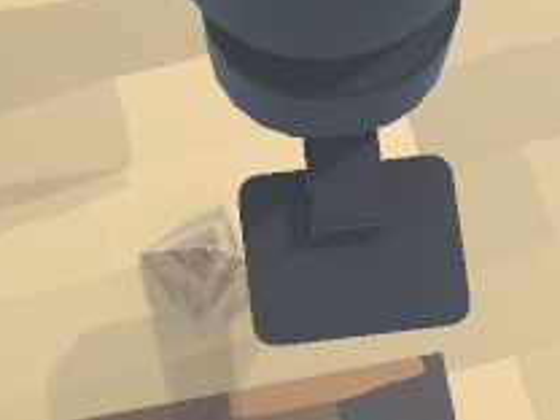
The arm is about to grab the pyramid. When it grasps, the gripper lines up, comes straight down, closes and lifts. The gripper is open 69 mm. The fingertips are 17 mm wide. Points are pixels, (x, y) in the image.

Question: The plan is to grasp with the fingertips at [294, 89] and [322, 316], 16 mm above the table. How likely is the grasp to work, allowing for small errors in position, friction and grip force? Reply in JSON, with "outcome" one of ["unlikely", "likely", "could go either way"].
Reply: {"outcome": "unlikely"}
